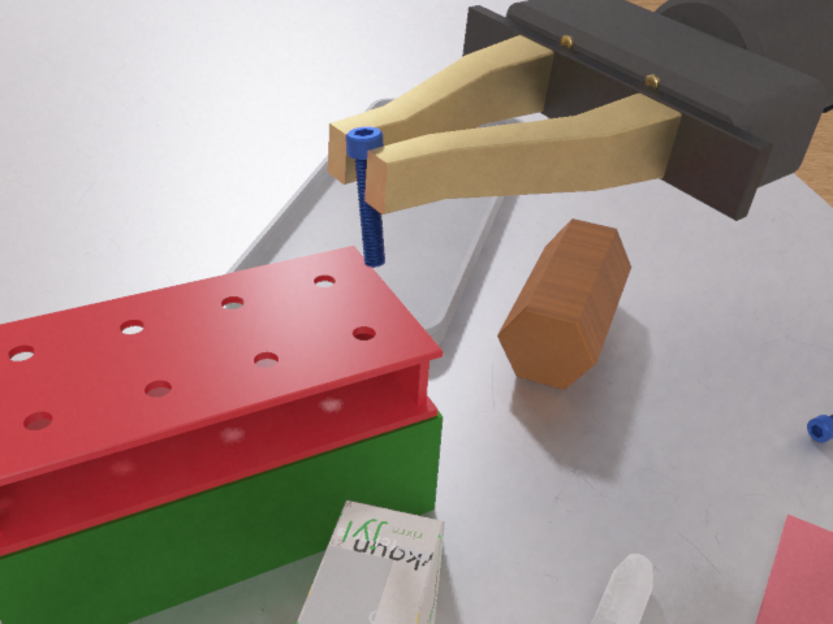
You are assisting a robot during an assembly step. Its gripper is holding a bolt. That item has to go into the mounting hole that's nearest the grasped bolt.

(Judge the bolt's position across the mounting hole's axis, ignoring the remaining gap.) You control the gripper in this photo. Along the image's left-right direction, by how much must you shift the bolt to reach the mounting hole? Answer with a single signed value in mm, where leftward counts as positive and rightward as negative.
+2.6 mm
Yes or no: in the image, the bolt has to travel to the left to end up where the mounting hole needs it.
Yes
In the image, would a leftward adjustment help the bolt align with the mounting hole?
Yes
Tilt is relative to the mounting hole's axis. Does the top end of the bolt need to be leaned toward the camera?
Yes
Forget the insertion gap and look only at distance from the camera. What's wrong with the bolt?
Too far from the camera.
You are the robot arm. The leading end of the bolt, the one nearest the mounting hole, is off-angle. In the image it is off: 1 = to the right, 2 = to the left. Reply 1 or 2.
1
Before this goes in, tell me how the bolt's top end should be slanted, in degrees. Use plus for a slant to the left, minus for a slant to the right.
-5°
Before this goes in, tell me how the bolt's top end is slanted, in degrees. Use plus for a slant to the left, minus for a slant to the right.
+5°
